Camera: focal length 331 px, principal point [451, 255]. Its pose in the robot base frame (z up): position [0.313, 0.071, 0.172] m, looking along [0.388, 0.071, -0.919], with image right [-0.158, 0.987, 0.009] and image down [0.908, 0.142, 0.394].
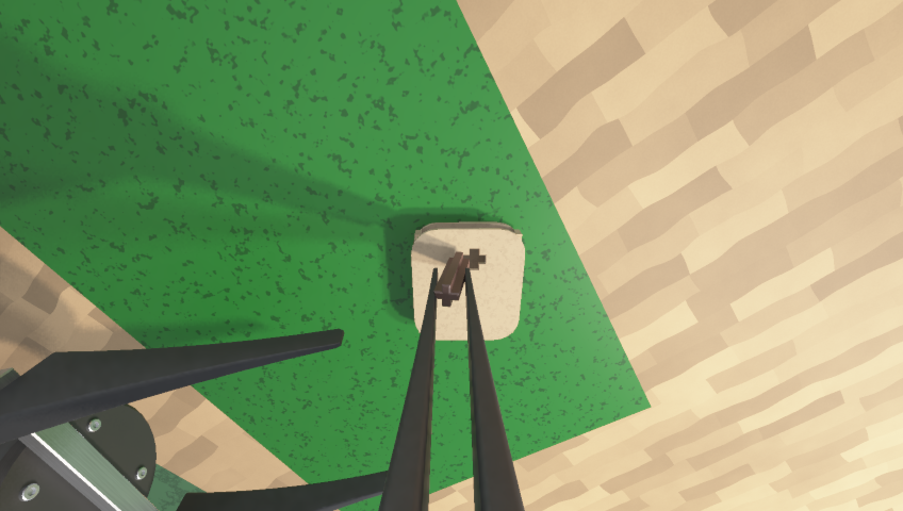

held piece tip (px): [459, 260]
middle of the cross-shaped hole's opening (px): [473, 259]
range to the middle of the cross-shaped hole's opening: 17.5 cm
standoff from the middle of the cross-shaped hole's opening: 2.1 mm
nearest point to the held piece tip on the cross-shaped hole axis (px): [474, 261]
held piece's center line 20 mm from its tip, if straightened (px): [461, 278]
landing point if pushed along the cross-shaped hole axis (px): [459, 259]

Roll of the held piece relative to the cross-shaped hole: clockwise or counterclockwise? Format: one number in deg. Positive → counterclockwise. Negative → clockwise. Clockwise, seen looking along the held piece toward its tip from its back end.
0

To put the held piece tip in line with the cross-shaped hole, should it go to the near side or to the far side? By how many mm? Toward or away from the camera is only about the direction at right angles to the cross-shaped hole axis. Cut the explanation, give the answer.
1.3 mm to the far side

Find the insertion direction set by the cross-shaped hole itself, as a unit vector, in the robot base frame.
[0.00, 0.00, -1.00]

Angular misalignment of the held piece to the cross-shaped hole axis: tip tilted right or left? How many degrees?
11° right

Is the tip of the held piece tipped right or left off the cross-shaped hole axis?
right

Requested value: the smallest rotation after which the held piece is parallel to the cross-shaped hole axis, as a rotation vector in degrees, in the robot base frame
[-11, -2, 0]

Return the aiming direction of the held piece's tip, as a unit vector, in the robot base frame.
[-0.03, 0.18, -0.98]
